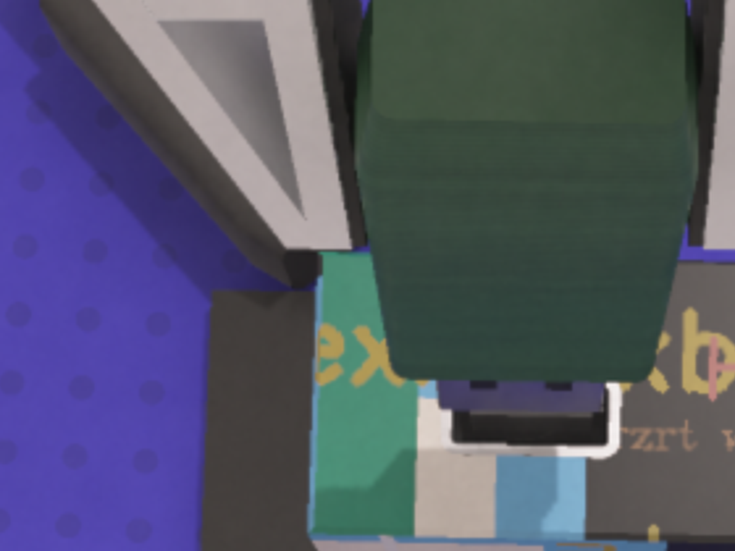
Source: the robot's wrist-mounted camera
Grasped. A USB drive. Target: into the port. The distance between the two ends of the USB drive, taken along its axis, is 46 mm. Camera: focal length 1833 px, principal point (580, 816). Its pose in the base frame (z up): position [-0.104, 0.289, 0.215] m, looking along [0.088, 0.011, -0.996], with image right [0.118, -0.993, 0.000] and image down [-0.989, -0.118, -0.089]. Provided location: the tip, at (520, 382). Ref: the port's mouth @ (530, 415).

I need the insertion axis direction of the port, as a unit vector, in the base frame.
[0.00, 0.00, -1.00]
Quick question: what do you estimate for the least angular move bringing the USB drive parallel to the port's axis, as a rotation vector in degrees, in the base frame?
[-2, -2, 0]
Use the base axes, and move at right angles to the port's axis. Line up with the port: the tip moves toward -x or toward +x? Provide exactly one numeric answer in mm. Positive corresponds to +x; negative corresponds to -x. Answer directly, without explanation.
0.6
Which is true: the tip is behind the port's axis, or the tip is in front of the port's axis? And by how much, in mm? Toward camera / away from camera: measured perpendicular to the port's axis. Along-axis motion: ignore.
In front, 0.5 mm
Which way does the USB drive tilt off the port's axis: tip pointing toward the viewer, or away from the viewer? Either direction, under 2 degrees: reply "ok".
ok
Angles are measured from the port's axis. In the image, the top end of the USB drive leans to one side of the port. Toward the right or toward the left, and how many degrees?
Toward the right, 3°
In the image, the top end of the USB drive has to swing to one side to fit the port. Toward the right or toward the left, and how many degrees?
Toward the left, 3°
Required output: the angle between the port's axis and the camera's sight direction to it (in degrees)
18 degrees
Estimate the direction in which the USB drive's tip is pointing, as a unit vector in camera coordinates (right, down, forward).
[-0.04, 0.11, 0.99]
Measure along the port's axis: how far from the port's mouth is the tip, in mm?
9.5 mm
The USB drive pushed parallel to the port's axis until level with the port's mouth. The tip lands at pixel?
(524, 421)
